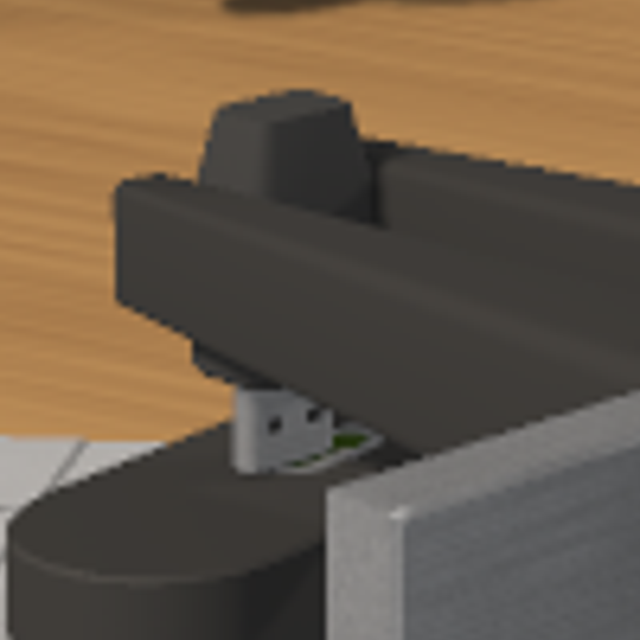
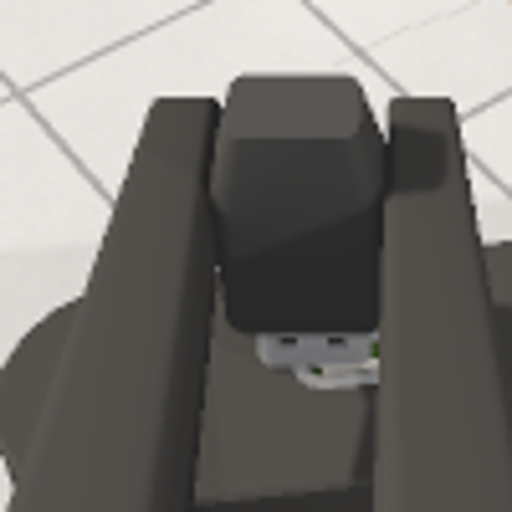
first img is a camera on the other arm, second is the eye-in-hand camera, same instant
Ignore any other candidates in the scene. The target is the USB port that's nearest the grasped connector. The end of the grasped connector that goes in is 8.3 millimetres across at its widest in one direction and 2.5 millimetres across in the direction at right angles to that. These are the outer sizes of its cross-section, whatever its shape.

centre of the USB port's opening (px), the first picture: (322, 450)
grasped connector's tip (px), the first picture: (283, 460)
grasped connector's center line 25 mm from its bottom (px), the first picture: (283, 119)
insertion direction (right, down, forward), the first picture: [-0.03, 0.97, 0.25]
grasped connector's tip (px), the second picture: (315, 355)
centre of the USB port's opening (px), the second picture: (365, 357)
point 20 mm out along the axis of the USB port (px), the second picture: (348, 174)
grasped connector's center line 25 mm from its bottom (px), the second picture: (294, 117)
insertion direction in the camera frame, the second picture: [0.02, 0.67, 0.74]
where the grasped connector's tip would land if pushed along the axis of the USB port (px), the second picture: (316, 357)
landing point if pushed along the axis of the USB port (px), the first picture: (283, 463)
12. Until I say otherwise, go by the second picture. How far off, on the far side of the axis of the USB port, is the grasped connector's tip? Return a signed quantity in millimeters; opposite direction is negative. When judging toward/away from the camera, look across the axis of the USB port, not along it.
0.5
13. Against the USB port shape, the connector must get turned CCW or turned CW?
CCW
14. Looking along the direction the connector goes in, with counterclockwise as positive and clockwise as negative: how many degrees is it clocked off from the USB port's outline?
-7°
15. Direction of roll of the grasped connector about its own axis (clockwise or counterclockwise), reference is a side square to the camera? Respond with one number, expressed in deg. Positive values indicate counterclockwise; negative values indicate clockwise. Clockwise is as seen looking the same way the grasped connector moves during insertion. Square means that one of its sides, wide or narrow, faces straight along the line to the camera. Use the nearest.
-7
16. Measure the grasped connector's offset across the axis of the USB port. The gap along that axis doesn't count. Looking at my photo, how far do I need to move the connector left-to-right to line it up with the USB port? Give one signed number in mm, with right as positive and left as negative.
+3.6 mm
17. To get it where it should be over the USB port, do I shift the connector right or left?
right
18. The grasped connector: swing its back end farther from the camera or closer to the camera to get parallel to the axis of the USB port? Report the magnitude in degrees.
0 degrees
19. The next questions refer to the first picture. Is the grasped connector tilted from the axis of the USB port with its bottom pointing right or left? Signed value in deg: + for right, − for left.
-1
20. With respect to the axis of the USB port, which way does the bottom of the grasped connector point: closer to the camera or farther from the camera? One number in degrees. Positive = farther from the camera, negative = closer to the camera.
-1
